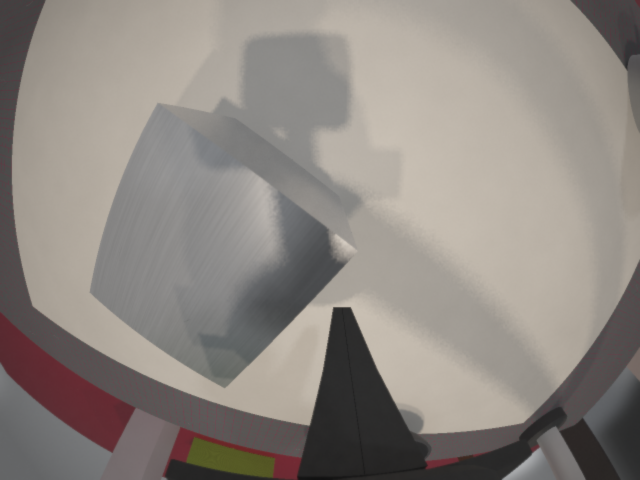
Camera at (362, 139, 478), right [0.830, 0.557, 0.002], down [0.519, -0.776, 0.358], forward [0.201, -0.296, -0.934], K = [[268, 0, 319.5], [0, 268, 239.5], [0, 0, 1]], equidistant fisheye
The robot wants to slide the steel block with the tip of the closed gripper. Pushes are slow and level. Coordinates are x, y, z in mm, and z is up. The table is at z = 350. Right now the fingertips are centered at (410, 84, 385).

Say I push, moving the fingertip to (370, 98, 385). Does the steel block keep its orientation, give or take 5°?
No.

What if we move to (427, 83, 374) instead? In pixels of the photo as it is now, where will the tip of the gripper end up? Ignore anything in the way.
(365, 320)

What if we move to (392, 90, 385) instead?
(312, 290)
